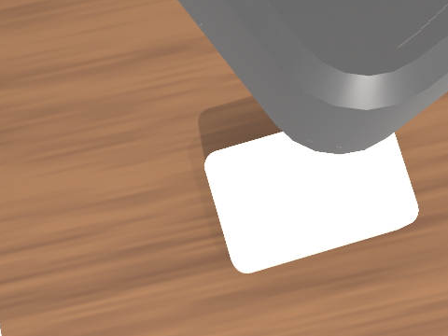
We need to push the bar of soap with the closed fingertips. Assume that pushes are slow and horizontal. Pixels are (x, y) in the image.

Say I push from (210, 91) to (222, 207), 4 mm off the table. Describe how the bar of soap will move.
It slides, and turns counterclockwise by about 30° (seen from above).
